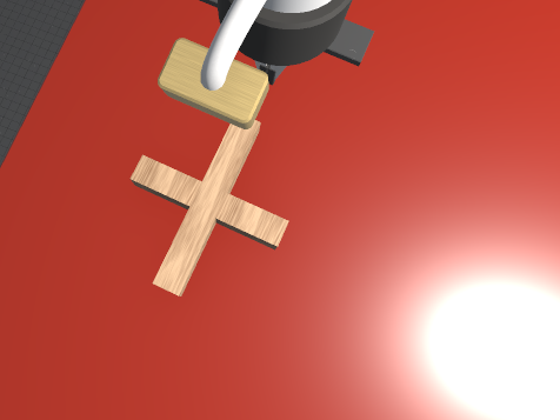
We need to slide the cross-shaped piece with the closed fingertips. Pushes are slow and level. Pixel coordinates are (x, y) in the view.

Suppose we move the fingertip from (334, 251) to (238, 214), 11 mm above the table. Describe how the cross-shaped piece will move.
It slides along with almost no turn.
